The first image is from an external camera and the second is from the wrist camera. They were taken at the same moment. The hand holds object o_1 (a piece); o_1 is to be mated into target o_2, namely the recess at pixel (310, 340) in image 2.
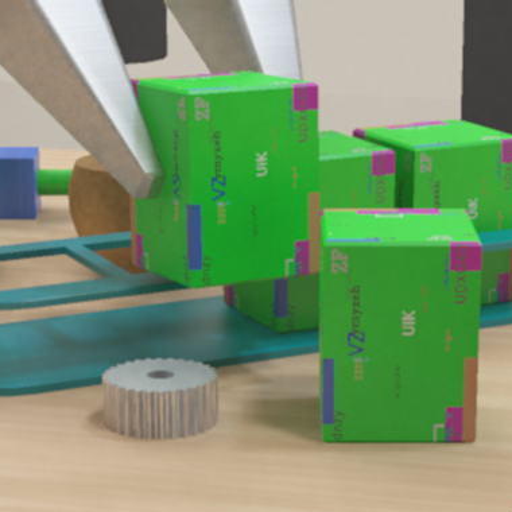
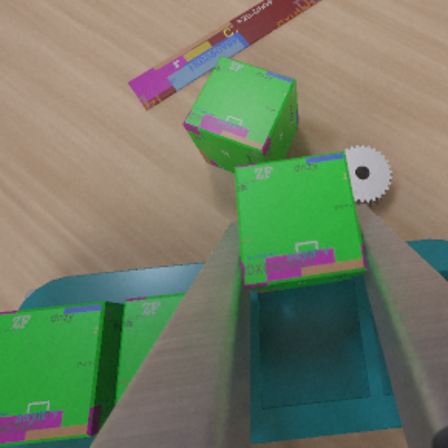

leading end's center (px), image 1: (224, 270)
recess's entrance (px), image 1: (169, 251)
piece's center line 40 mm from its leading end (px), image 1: (221, 109)
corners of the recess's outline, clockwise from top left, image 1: (80, 244), (203, 231), (261, 259), (132, 274)
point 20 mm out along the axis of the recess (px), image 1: (168, 177)
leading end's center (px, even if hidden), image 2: (301, 237)
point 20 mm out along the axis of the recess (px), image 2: (310, 341)
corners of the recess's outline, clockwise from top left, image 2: (257, 290), (353, 279), (370, 397), (262, 409)
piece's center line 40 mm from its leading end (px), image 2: (298, 219)
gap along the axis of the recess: 2.9 mm
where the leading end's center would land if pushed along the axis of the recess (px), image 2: (301, 238)
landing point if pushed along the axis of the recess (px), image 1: (225, 281)
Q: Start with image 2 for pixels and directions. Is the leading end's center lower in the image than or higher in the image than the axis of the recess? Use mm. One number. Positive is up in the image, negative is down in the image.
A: 35.0
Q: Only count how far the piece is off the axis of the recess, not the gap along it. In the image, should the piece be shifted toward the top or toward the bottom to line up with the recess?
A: Toward the bottom
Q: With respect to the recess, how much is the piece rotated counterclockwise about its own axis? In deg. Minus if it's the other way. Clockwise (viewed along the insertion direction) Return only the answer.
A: 2
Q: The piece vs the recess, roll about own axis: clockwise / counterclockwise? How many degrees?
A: counterclockwise, 2 degrees
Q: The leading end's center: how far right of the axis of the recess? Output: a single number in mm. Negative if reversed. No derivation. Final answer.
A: -3.0
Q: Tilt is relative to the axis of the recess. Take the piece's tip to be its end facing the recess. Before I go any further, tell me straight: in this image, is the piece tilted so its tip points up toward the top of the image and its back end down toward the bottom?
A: Yes
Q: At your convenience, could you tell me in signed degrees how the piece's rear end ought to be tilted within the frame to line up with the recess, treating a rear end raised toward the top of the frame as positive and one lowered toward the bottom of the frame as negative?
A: +3°
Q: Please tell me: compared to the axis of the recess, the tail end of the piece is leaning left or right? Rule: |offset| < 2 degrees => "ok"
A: ok
